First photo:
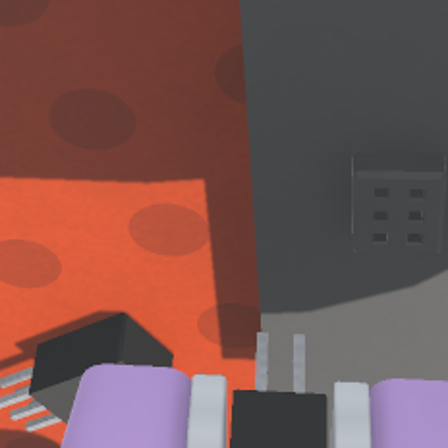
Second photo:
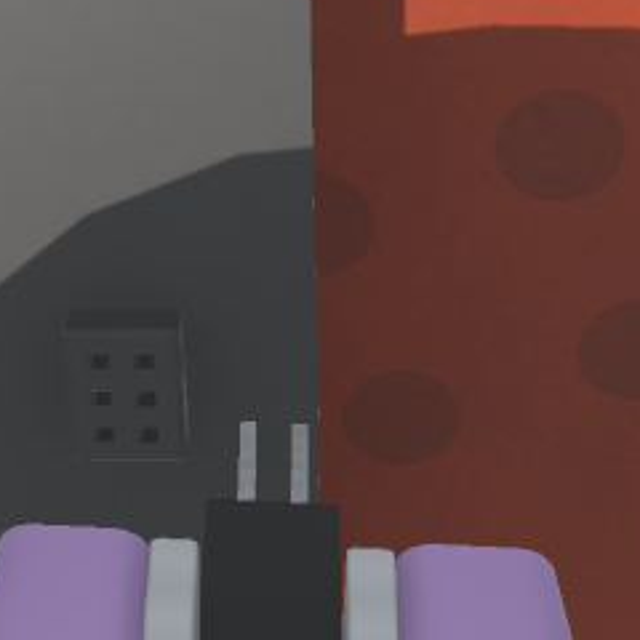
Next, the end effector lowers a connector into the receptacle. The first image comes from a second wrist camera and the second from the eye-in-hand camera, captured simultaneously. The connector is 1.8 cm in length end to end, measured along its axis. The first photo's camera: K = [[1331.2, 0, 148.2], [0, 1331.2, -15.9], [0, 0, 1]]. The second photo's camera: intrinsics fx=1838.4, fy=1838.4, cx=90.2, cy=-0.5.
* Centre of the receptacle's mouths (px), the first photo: (398, 217)
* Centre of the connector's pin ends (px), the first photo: (280, 362)
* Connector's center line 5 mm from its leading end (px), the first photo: (279, 419)
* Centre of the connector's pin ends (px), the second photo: (273, 464)
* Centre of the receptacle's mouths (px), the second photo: (124, 400)
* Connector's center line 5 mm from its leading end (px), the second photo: (272, 543)
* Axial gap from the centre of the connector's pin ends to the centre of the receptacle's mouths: 10.1 mm
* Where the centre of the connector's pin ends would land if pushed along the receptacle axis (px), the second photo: (275, 344)
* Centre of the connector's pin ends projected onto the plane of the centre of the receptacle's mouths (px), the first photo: (282, 248)
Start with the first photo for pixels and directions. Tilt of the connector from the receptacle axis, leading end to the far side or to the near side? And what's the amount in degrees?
8° to the far side
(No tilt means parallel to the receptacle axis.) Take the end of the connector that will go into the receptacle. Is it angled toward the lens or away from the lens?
Away from the lens
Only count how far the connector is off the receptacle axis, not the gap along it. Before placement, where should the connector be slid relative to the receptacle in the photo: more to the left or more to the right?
It should be slid more to the right.
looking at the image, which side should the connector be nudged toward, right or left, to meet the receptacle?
right
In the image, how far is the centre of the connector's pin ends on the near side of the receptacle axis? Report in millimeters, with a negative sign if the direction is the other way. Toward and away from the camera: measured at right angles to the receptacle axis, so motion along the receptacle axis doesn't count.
-3.8
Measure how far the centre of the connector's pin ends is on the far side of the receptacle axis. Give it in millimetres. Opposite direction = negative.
3.8
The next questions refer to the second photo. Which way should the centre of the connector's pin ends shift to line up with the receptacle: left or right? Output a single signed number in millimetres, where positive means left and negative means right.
8.1
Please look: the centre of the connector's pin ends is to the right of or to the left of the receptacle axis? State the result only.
Right
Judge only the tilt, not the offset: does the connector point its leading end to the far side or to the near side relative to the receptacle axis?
Near side
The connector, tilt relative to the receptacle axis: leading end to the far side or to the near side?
Near side
